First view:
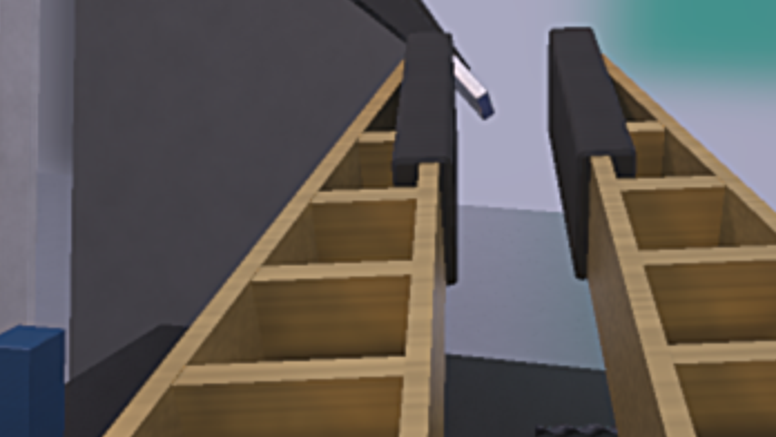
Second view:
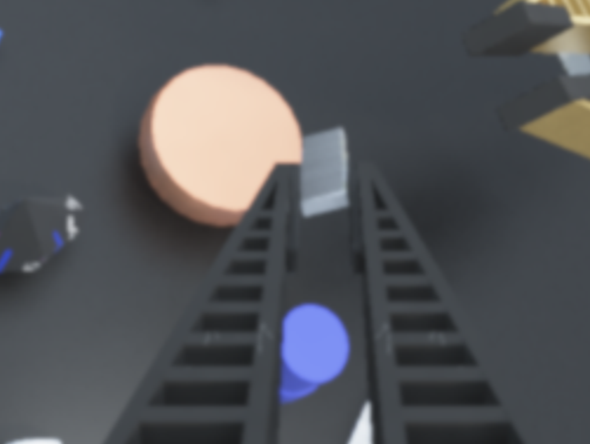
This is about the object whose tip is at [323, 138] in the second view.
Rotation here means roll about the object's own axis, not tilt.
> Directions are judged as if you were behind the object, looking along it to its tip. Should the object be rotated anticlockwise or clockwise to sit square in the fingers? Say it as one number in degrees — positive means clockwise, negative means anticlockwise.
+15

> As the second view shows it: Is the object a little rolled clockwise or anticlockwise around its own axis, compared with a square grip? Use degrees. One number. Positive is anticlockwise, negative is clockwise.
+15

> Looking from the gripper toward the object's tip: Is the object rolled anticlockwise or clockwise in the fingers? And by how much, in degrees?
anticlockwise, 15°
